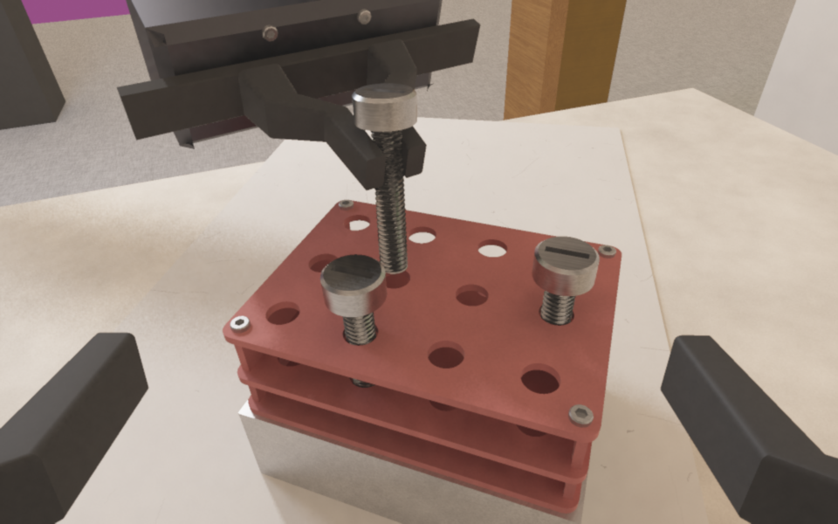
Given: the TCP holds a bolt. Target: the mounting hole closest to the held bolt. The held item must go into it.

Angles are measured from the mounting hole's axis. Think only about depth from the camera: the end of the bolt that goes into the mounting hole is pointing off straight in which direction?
Toward the camera
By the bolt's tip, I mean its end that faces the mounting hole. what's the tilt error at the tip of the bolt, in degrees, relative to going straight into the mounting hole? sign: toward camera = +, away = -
+5°
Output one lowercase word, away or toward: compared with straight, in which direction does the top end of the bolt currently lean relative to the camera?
away
